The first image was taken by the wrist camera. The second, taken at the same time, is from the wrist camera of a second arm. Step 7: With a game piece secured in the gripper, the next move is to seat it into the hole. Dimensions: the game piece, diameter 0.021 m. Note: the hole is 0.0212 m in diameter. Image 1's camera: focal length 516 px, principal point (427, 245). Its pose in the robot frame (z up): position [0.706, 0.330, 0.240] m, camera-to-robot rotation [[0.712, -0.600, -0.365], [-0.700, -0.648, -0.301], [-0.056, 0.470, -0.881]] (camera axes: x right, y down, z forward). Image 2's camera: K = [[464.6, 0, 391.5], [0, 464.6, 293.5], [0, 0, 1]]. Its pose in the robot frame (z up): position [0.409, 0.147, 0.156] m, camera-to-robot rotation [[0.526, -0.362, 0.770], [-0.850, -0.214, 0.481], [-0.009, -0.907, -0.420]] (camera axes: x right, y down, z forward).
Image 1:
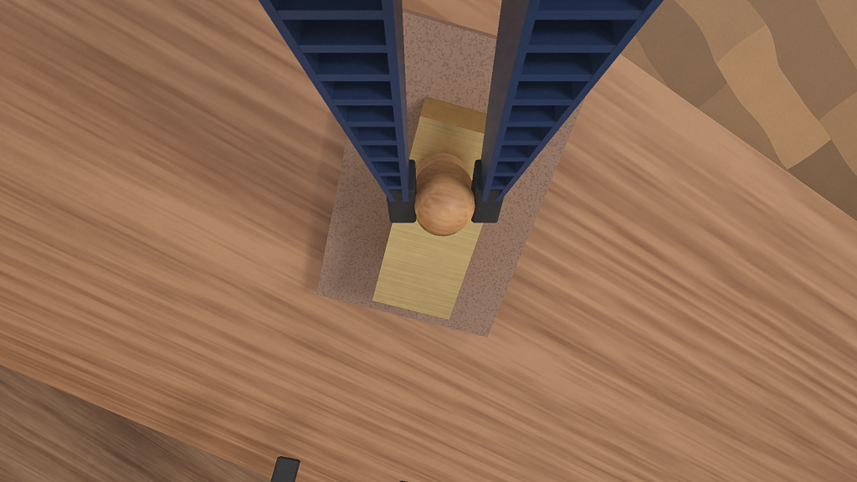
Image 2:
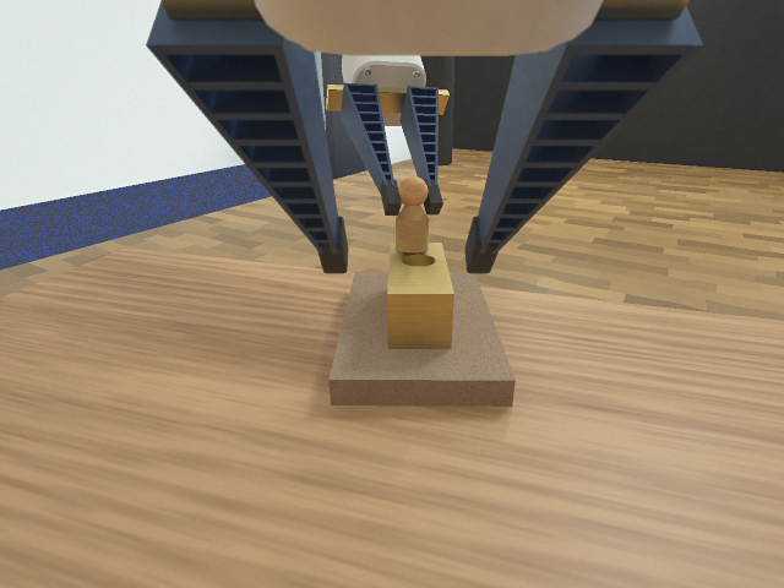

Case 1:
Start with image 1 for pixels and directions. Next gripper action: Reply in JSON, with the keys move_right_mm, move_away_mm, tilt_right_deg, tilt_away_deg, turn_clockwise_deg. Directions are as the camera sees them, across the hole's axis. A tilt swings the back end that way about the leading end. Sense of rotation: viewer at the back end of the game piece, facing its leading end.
{"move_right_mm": 1.2, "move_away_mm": 13.7, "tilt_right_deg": -3, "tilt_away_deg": 10, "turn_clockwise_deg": 0}
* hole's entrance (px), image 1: (442, 212)
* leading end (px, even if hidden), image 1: (441, 180)
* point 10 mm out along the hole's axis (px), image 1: (441, 223)
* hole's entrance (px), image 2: (418, 260)
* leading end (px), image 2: (411, 250)
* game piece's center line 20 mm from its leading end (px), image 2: (412, 218)
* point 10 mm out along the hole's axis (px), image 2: (418, 244)
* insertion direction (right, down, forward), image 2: [0.01, 0.91, 0.42]
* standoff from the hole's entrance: 1.9 mm
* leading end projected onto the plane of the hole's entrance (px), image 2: (411, 253)
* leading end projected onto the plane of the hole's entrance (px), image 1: (441, 179)
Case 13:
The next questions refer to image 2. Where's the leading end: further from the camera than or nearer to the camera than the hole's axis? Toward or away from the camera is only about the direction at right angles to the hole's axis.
further
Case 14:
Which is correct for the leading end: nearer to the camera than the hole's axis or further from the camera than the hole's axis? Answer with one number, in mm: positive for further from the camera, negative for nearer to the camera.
+13.1
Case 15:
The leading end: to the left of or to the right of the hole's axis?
left
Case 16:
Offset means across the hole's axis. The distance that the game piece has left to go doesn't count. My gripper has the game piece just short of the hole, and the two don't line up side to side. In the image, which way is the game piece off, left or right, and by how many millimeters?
Left, 4.3 mm
